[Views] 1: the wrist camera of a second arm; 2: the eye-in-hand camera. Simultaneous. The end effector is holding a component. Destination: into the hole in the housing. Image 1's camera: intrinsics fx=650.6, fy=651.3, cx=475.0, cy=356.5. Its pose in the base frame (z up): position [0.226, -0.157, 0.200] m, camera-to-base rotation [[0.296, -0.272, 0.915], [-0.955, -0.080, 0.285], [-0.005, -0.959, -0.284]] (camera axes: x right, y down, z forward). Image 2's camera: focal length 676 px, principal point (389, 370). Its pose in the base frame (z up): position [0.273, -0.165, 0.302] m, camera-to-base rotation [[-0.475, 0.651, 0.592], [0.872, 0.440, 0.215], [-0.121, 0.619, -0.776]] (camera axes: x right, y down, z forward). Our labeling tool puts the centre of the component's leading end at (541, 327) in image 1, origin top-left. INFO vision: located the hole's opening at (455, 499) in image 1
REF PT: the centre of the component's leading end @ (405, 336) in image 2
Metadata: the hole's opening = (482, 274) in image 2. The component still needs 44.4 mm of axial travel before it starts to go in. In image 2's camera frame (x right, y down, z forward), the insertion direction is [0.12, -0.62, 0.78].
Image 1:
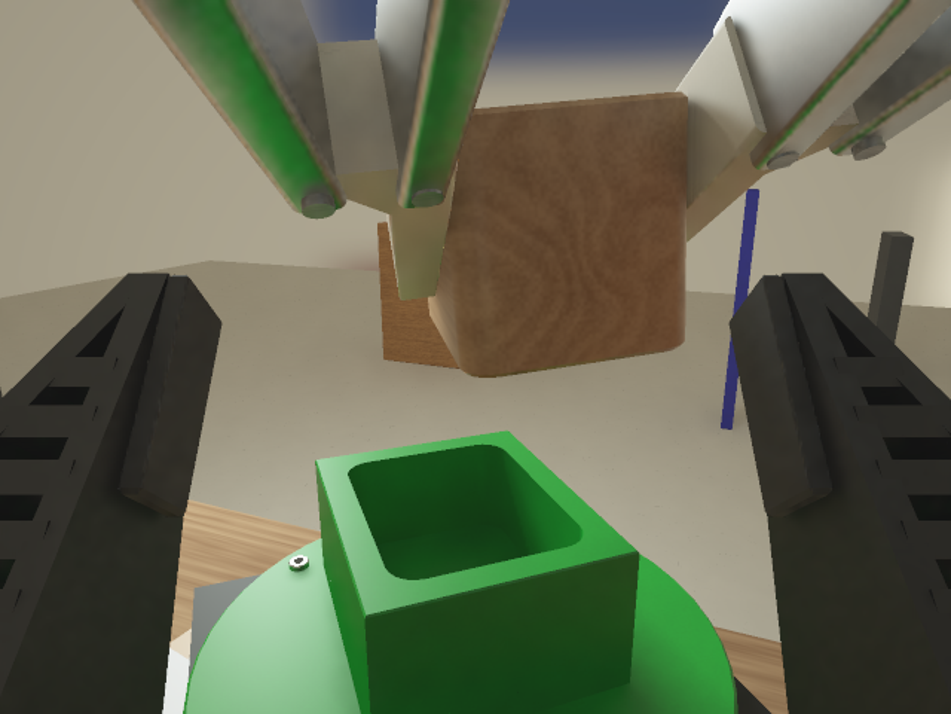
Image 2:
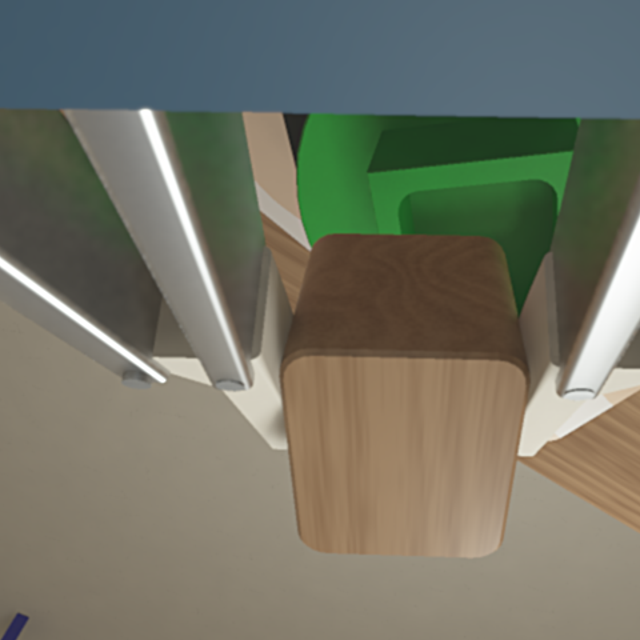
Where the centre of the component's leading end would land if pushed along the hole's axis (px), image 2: (420, 251)
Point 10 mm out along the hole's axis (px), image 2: (481, 291)
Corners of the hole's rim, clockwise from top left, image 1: (343, 465), (496, 441), (594, 540), (392, 586)
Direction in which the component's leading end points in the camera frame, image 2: [0.03, -0.61, 0.79]
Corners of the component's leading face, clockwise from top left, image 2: (312, 234), (503, 238), (481, 419), (325, 415)

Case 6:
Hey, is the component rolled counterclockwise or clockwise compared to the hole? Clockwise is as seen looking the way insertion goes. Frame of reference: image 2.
Clockwise

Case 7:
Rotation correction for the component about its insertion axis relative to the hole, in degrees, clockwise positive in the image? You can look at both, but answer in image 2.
-9
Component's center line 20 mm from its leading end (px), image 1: (535, 238)
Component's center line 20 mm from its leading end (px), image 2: (404, 386)

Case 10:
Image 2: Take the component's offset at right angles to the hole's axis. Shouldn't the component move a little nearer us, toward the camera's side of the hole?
No

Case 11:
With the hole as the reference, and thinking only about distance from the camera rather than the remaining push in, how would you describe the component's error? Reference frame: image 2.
Closer to the camera than the target
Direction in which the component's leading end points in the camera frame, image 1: [0.09, 0.95, 0.31]
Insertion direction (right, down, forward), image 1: [0.00, 0.96, 0.28]
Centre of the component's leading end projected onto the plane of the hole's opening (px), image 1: (536, 504)

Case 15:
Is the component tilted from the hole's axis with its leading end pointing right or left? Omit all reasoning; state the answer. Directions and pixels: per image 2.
Left

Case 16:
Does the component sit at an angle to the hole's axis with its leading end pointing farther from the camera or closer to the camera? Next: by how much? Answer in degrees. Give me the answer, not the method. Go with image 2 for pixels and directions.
1° farther

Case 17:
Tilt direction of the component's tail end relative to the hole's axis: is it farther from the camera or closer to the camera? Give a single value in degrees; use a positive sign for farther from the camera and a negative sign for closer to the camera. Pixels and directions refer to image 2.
-1
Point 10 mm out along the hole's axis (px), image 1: (454, 462)

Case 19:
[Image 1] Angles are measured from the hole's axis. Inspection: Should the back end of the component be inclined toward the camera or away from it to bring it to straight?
The back end should be inclined 2° away from the camera.

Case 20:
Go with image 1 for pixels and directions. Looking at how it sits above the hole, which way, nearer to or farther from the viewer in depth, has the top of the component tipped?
Toward the viewer

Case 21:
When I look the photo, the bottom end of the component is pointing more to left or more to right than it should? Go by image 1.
right
